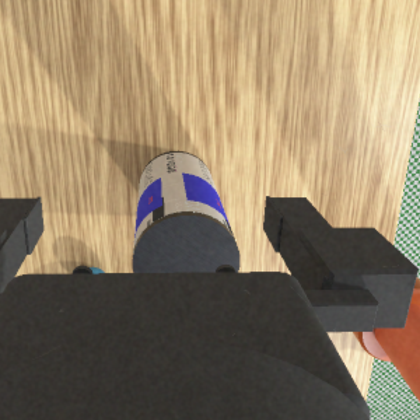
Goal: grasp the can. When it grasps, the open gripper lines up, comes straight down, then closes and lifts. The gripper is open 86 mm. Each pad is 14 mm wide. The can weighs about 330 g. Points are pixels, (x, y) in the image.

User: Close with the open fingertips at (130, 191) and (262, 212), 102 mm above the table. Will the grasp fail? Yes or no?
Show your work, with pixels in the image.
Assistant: Way in: clear.
The fingers overlap it by 20 mm from their tips.
They meet a corner or a slope.
That's too steep for friction to hold.
Answer: Yes
